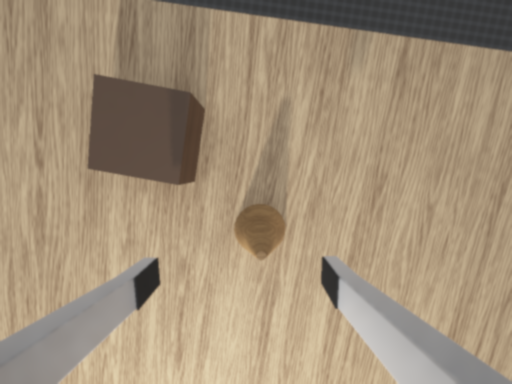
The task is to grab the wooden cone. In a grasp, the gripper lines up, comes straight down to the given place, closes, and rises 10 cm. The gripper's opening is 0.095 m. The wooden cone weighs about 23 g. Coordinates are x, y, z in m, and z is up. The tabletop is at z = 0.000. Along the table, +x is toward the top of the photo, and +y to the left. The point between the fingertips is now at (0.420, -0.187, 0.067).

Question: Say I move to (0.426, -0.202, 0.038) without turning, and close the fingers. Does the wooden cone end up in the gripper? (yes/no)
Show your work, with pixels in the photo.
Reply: Open fingertips: (199, 241) and (326, 240)
Their height above the table: 0.038 m
Way in: clear.
The fingers overlap it by 0.016 m from their tips.
Width at the pads: 0.018 m
Once gripped, the pads press on it about 20° from head-on.
Weight: about 23 g
Center of mass: (260, 234), 0.002 m horizontally from the middle of where it's gripped
The pads can hold that.
Answer: yes
